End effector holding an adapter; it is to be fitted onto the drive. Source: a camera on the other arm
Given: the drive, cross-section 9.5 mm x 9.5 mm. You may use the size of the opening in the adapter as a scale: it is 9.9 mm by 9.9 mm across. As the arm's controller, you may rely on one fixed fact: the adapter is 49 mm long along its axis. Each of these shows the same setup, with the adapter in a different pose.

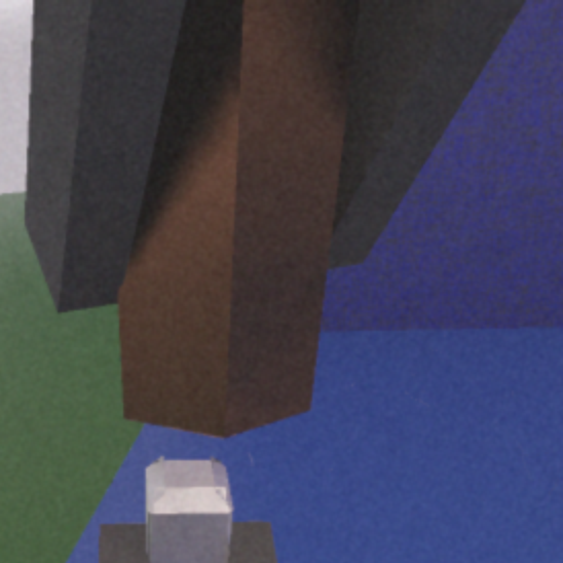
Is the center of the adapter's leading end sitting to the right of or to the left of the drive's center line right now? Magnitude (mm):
Right, 2.0 mm
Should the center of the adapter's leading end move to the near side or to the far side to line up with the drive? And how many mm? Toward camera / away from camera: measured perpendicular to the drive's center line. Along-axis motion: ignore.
Near side, 0.2 mm
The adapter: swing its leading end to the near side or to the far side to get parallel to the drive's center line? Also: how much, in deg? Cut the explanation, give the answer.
Far side, 5 deg
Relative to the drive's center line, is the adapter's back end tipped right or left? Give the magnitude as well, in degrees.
Left, 2 deg
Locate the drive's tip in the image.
(188, 473)

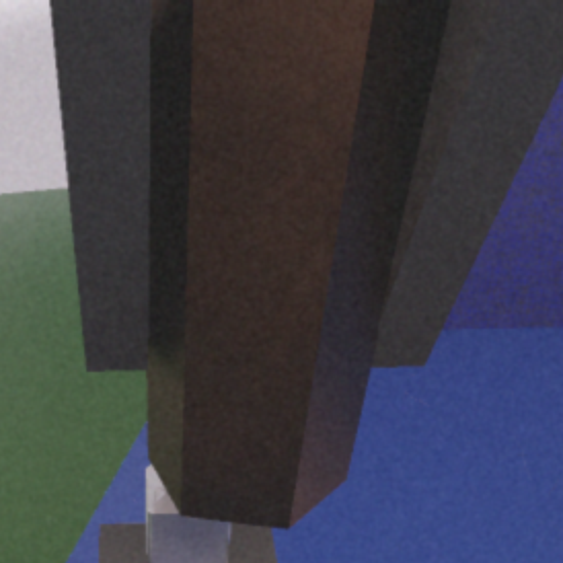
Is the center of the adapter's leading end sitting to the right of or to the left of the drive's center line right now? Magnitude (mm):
Right, 6.1 mm
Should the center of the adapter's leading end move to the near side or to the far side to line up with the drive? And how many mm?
Far side, 2.7 mm
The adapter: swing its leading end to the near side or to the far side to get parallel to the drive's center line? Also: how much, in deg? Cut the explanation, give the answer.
Near side, 2 deg
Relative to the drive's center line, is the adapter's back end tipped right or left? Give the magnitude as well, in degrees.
0 deg
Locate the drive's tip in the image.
(188, 473)

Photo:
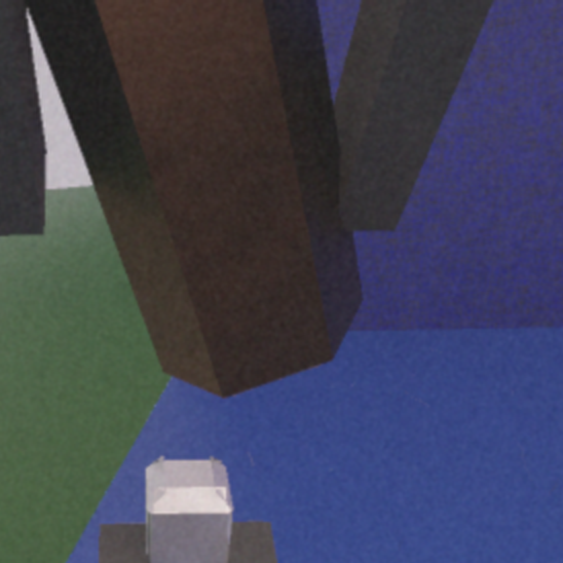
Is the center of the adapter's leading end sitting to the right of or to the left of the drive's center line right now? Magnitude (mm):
Right, 6.7 mm
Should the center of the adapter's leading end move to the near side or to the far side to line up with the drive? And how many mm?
Near side, 4.3 mm
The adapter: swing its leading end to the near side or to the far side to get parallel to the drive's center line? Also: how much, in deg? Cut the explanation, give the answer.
Near side, 4 deg
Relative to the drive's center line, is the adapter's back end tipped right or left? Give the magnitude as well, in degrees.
Left, 19 deg
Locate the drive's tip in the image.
(188, 473)

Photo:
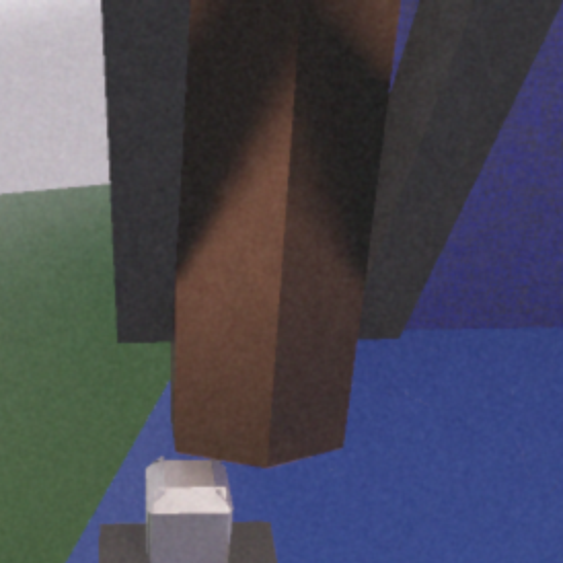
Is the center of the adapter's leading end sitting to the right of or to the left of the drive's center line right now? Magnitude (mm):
Right, 6.9 mm
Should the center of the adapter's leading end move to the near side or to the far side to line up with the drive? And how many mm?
Near side, 5.4 mm
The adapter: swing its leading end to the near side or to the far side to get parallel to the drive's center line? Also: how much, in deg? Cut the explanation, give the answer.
Far side, 11 deg
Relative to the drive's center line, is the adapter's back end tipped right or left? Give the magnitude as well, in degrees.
Left, 2 deg
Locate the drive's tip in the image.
(188, 473)

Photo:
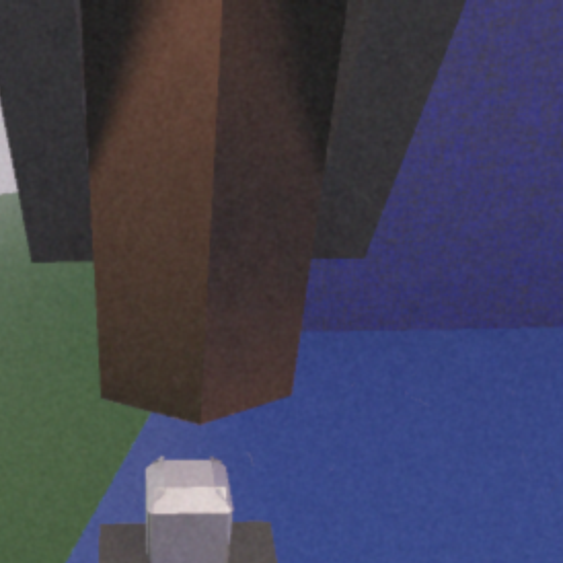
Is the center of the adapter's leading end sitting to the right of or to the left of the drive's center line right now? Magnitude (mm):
0.0 mm
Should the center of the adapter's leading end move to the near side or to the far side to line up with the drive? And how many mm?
0.0 mm
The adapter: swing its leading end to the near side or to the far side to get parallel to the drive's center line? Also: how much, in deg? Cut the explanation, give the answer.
0 deg
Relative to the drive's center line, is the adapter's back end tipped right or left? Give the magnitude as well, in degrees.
0 deg
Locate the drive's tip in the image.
(188, 473)
